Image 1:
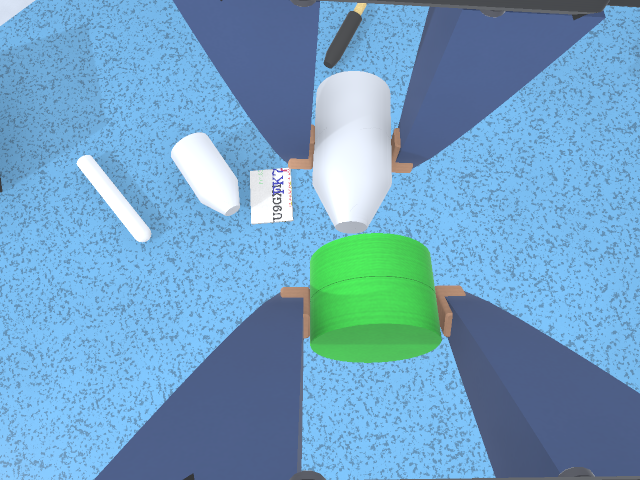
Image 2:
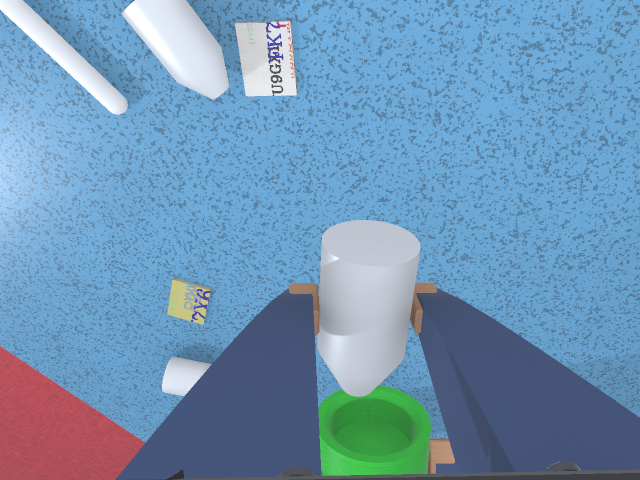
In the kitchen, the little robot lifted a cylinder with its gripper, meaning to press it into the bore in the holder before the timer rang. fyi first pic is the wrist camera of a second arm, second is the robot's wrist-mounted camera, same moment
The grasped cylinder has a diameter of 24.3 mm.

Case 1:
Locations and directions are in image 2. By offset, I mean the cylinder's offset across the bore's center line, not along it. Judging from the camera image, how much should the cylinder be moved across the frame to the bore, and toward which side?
4.8 mm toward the right
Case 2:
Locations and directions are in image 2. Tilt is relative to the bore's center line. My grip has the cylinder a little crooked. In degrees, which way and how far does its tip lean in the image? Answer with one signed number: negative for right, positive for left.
3°
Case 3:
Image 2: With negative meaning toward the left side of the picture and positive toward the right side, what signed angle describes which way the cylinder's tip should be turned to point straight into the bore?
+3°
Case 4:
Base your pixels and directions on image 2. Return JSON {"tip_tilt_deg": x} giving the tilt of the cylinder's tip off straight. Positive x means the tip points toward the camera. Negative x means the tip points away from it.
{"tip_tilt_deg": -7}
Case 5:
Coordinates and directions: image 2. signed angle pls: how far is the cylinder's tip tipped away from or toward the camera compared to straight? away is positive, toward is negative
+7°
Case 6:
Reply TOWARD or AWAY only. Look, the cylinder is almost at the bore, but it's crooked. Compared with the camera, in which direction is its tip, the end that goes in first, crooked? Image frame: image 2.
AWAY
